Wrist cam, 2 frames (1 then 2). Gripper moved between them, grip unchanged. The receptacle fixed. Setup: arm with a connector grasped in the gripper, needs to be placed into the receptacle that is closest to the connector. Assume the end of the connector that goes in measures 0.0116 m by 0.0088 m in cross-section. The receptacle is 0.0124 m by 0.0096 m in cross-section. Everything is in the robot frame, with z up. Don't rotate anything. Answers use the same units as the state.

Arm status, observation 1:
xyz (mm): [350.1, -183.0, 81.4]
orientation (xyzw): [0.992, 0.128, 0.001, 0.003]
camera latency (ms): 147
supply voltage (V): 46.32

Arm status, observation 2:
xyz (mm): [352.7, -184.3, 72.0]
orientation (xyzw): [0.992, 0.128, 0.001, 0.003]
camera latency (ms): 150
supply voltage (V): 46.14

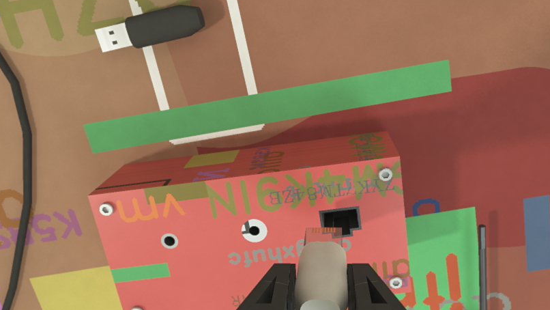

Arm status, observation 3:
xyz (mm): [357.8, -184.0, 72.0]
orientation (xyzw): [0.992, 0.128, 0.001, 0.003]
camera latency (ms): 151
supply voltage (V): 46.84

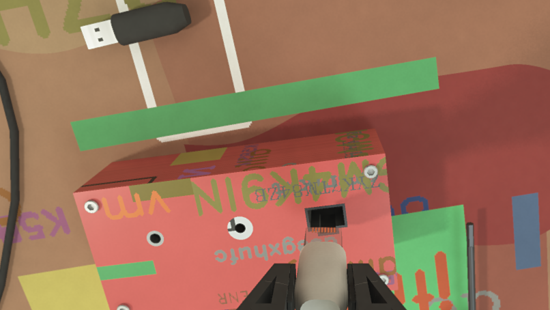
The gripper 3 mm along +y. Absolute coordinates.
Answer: [357.8, -181.0, 72.0]
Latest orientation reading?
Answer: [0.992, 0.128, 0.001, 0.003]
